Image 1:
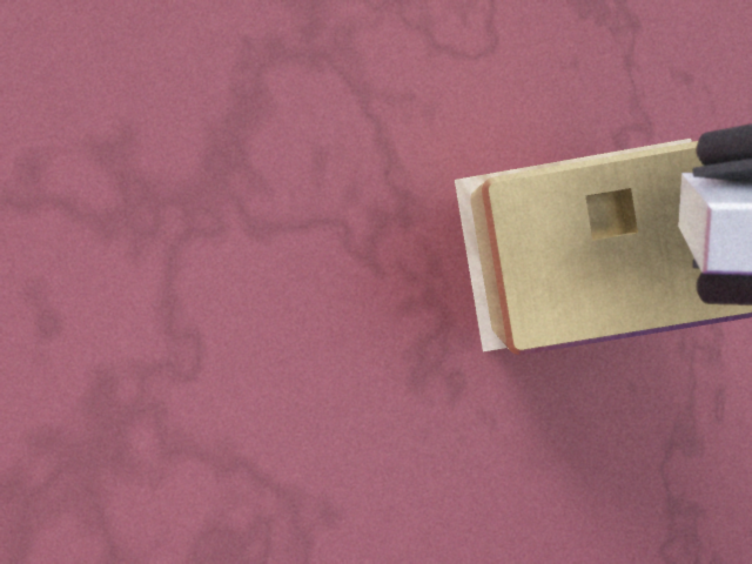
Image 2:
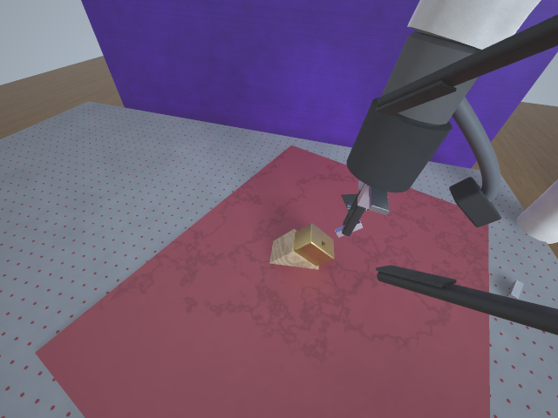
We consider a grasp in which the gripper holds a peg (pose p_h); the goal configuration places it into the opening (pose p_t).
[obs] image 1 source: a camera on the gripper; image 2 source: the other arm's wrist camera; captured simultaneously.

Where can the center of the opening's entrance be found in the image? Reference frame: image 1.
(611, 214)

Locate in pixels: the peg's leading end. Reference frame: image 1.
(708, 199)

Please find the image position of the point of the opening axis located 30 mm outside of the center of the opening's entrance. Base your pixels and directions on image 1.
(658, 207)

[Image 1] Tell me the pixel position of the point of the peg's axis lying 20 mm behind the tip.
(726, 220)

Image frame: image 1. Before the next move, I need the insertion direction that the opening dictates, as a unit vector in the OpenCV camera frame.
[0.05, -0.05, 1.00]

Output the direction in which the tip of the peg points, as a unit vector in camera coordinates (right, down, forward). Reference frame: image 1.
[0.27, -0.24, 0.93]

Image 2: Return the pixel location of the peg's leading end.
(336, 233)

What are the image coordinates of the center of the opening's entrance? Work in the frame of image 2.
(323, 244)

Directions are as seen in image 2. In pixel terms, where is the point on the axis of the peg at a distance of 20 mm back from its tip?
(350, 227)

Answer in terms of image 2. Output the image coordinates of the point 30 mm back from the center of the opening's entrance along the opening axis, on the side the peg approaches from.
(341, 236)

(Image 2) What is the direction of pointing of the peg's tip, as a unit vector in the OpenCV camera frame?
[-0.85, 0.41, 0.33]

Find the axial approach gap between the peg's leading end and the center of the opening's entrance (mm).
28.9

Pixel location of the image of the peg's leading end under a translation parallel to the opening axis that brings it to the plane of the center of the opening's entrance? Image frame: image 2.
(319, 241)

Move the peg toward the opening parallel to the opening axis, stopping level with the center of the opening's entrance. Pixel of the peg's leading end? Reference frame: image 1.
(653, 207)

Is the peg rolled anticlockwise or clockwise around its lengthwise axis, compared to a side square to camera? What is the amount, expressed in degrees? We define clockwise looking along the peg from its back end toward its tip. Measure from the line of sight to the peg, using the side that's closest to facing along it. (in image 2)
Hard to tell from this view: probably between 9.0° clockwise and 61.0° anticlockwise. I'd look again from closer, or from another side.

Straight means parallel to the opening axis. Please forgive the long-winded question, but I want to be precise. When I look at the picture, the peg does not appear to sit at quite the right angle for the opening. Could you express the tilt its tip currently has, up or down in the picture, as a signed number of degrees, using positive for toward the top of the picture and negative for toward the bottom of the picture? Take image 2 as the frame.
+4.3°

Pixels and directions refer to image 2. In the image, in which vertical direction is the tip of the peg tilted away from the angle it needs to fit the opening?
Up

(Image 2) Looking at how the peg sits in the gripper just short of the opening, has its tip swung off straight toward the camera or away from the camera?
Its tip has swung 16.8° toward the camera.

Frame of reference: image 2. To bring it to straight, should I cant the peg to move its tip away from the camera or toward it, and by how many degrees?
Tip away from the camera, 16.8°

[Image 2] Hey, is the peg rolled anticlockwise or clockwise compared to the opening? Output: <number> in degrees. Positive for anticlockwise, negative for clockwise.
-9.7

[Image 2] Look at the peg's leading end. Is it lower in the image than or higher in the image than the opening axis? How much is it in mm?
6.0 mm higher

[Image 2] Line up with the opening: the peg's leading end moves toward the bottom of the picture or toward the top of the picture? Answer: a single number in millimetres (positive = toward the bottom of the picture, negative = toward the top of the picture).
6.0

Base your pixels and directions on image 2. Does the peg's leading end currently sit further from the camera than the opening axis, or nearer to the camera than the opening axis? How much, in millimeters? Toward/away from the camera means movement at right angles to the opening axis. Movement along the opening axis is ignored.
5.8 mm nearer

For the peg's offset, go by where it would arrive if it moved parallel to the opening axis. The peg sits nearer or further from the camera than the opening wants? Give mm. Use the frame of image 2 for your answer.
Nearer, 5.8 mm.

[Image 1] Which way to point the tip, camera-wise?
Toward the camera.

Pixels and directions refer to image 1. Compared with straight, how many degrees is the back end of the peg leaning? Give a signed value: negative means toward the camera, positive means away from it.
-14.8°
